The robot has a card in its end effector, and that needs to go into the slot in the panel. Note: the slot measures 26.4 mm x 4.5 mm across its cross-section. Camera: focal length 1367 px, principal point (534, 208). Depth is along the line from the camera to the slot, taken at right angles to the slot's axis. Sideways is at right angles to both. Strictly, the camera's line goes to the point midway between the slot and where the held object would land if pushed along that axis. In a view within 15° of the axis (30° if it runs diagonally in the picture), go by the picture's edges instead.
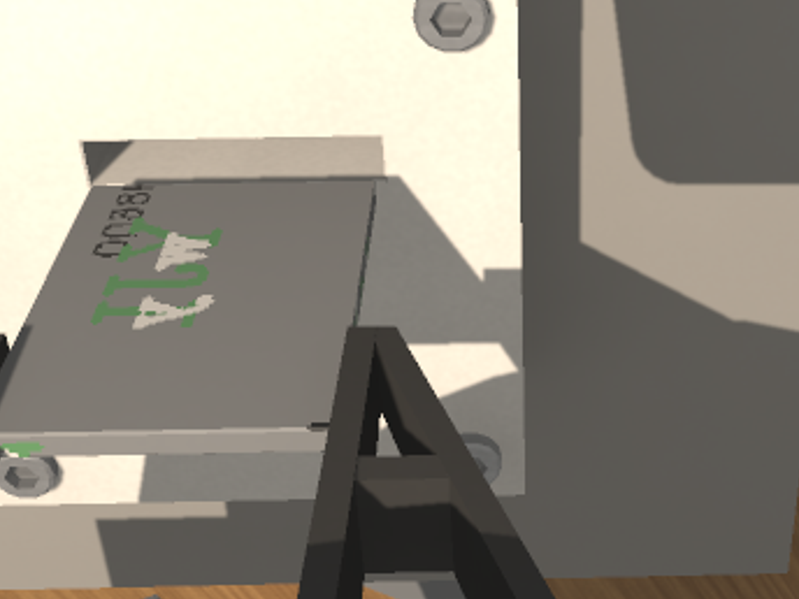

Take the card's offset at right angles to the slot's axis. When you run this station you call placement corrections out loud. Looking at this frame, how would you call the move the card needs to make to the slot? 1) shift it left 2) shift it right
1

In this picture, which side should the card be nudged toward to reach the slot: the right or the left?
It should be nudged toward the left.
